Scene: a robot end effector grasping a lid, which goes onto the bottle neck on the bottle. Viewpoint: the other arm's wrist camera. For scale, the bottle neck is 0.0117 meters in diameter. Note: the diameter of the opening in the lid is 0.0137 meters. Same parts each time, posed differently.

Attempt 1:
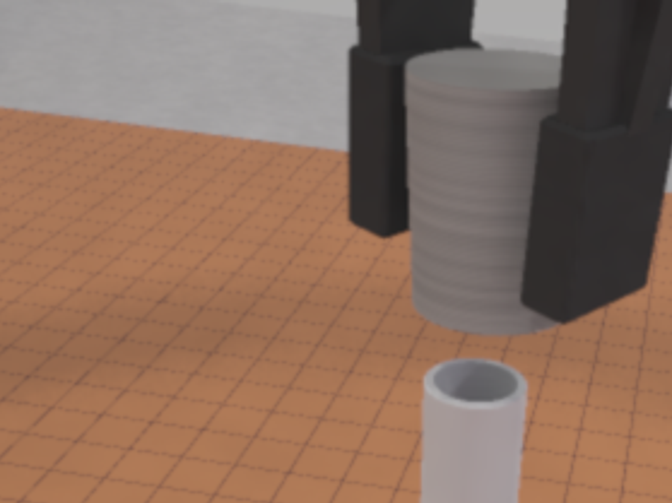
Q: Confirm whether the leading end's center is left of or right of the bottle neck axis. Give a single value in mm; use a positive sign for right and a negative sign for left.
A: 1.6
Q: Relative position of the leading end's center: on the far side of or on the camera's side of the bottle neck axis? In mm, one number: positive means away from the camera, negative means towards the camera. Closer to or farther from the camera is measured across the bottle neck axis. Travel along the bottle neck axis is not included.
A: 0.1
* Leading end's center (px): [494, 303]
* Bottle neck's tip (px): [475, 381]

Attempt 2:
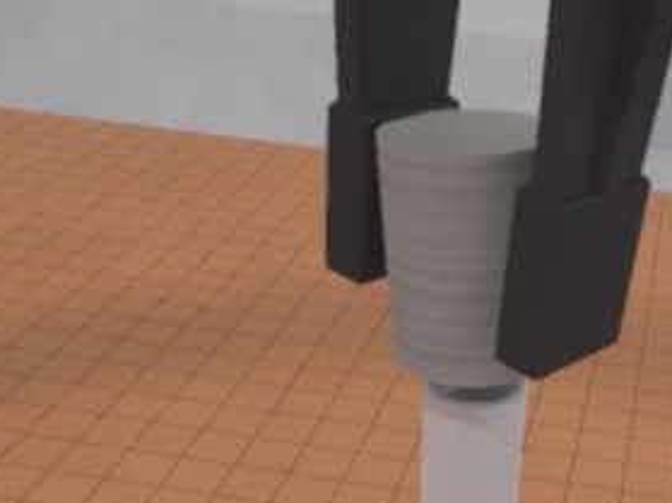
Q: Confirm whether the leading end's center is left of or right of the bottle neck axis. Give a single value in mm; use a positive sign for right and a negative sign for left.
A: -0.3
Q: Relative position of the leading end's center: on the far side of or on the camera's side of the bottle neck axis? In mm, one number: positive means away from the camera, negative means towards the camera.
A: -0.3
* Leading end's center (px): [474, 352]
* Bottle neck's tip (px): [475, 381]

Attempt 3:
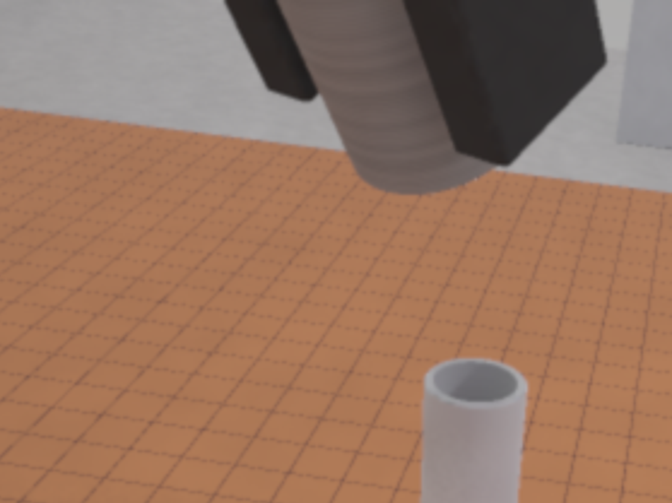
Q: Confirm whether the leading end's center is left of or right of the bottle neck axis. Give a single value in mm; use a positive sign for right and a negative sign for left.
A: -4.4
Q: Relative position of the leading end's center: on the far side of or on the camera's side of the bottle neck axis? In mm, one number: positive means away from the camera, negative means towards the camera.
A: -6.5
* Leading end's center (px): [442, 130]
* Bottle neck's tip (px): [475, 381]

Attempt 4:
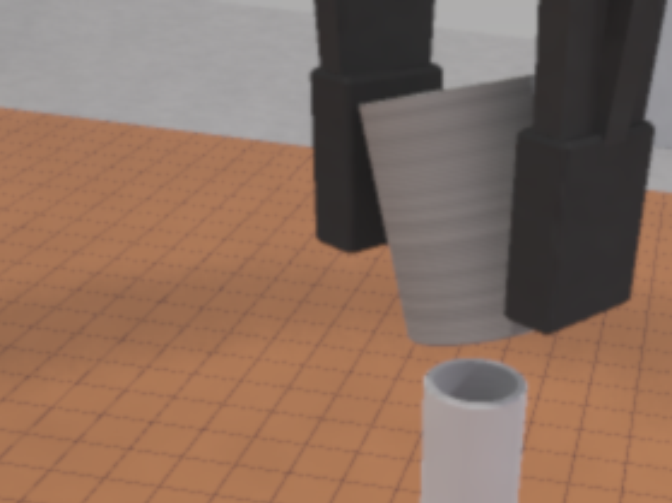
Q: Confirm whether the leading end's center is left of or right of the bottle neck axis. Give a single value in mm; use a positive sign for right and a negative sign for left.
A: 1.1
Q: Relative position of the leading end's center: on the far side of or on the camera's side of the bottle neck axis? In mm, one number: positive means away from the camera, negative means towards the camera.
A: -1.1
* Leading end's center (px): [489, 323]
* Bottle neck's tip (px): [475, 381]

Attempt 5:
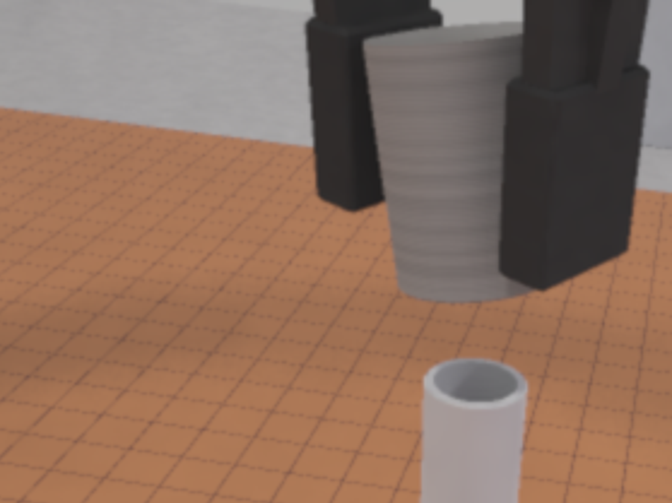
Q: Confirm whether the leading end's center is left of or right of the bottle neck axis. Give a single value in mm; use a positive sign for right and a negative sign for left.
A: 0.0
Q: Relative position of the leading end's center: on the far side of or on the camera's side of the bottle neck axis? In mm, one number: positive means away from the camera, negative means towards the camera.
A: 0.2
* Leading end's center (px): [480, 278]
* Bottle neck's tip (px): [475, 381]

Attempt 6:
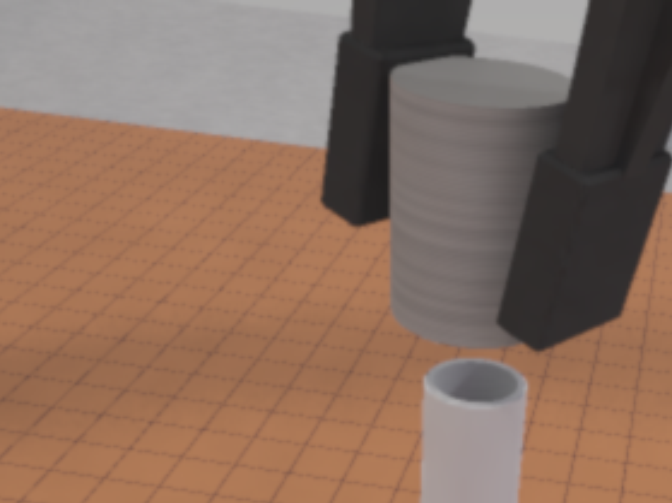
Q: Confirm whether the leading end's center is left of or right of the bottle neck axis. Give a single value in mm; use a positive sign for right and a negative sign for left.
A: -0.6
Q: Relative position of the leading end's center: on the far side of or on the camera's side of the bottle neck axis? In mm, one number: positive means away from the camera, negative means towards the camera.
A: -0.7
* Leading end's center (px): [473, 312]
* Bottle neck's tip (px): [475, 381]

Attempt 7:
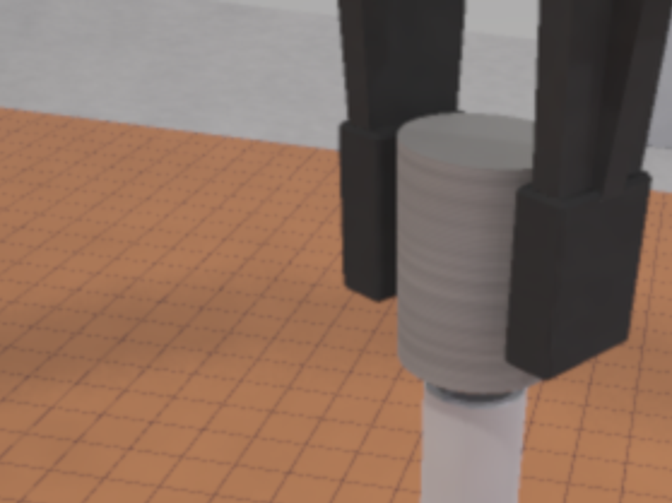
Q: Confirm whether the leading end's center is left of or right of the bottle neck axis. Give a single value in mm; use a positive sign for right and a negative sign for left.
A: 0.0
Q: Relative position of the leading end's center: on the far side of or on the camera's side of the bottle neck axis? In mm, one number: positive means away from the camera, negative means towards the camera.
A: 0.0
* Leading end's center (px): [477, 356]
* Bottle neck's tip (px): [475, 381]
